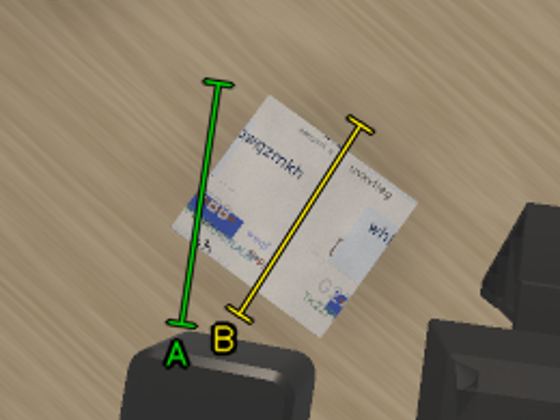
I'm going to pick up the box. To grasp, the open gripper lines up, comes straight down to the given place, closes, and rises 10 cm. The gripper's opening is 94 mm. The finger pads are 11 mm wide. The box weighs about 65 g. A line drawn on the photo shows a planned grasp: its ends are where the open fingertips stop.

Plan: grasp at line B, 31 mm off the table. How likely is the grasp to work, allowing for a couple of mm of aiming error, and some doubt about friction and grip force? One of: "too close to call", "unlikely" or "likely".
likely
